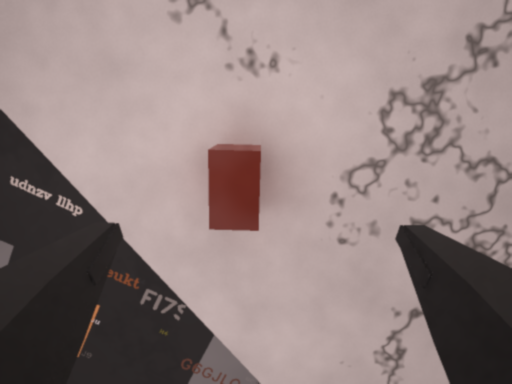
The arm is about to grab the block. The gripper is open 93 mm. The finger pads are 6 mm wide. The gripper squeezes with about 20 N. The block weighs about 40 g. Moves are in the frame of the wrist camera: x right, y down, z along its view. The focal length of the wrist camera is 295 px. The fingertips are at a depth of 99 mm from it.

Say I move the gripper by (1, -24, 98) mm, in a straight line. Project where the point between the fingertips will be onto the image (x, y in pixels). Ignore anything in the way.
(259, 175)

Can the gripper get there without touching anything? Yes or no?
No

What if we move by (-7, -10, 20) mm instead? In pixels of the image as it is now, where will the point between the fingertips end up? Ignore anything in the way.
(241, 199)

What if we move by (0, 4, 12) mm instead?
(258, 238)

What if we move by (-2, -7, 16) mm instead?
(252, 208)

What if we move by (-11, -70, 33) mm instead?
(232, 66)

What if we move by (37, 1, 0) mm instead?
(368, 232)

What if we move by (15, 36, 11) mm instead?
(297, 322)

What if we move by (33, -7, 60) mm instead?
(319, 203)

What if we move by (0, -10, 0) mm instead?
(258, 202)
